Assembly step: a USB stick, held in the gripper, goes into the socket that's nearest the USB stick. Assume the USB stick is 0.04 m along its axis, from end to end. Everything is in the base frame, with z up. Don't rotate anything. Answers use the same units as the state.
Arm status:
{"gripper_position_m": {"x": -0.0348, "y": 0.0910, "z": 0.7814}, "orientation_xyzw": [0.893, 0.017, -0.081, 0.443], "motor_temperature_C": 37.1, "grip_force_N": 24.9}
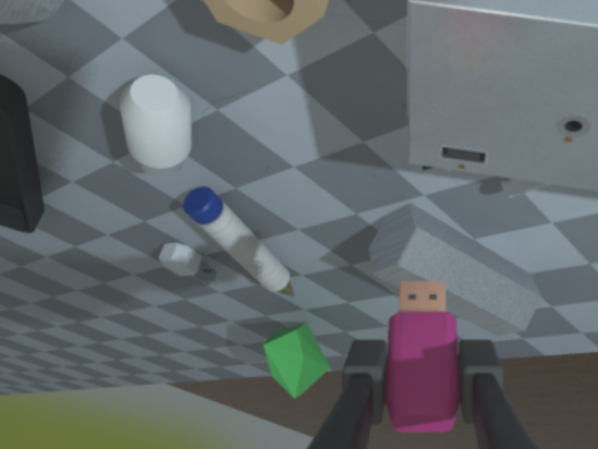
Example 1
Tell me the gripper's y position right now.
0.0910 m
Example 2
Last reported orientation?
[0.893, 0.017, -0.081, 0.443]
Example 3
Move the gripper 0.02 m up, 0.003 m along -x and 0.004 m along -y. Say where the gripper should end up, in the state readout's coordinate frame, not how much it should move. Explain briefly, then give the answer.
Now at {"x": -0.0348, "y": 0.0910, "z": 0.7814}
Move by {"x": -0.0030, "y": -0.0040, "z": 0.0200}
x: -0.0348 - 0.0030 = -0.0378
y: 0.0910 - 0.0040 = 0.0870
z: 0.7814 + 0.0200 = 0.8014
Answer: {"x": -0.0378, "y": 0.0870, "z": 0.8014}
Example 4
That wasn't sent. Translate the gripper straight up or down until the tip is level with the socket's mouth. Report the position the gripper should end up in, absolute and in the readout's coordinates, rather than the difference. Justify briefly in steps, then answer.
Now at {"x": -0.0348, "y": 0.0910, "z": 0.7814}
Move by {"x": 0.0000, "y": 0.0000, "z": -0.0405}
x: -0.0348 + 0.0000 = -0.0348
y: 0.0910 + 0.0000 = 0.0910
z: 0.7814 - 0.0405 = 0.7409
Answer: {"x": -0.0348, "y": 0.0910, "z": 0.7409}
